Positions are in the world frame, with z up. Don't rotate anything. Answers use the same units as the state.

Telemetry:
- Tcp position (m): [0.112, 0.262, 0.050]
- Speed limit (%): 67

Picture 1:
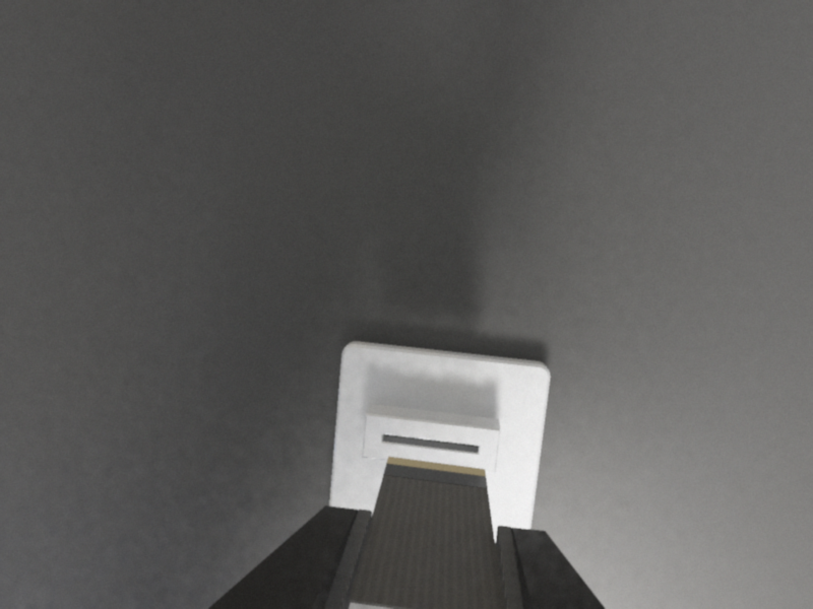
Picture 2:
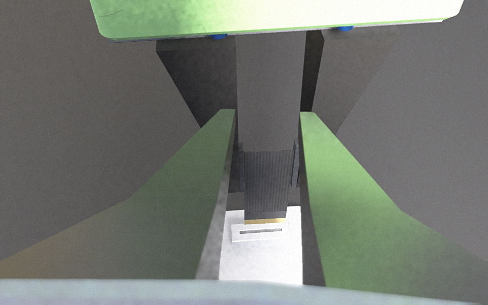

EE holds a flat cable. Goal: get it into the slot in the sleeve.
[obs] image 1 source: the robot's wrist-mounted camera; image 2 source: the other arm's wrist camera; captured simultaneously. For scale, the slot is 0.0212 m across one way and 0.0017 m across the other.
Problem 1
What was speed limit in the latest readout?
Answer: 67%

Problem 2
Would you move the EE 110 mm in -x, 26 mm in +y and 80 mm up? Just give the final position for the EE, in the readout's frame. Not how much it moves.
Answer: [0.002, 0.288, 0.130]
